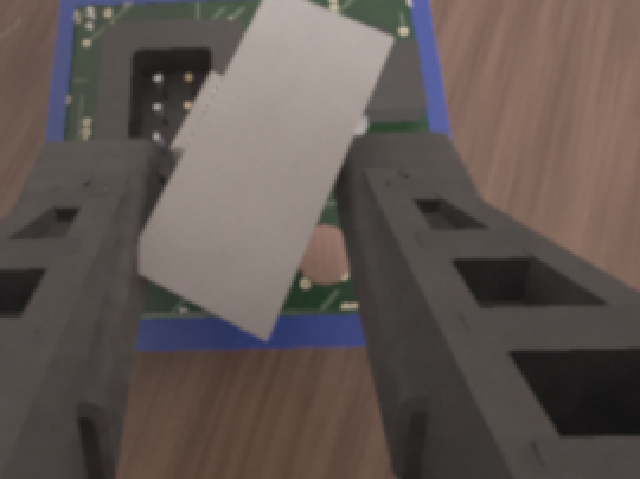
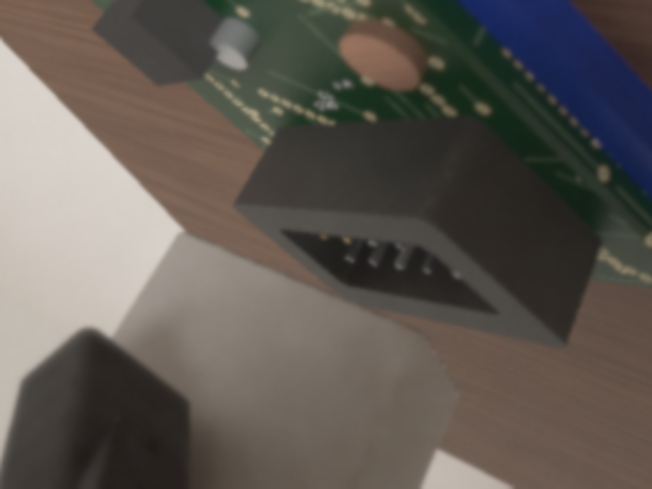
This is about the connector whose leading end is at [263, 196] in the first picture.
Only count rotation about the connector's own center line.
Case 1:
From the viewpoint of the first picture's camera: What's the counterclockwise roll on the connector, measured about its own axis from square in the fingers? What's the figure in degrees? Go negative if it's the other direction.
-27
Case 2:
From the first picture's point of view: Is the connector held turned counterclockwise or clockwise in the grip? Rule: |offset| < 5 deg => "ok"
clockwise
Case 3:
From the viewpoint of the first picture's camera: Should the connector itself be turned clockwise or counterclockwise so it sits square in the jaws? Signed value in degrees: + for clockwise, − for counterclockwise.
-27
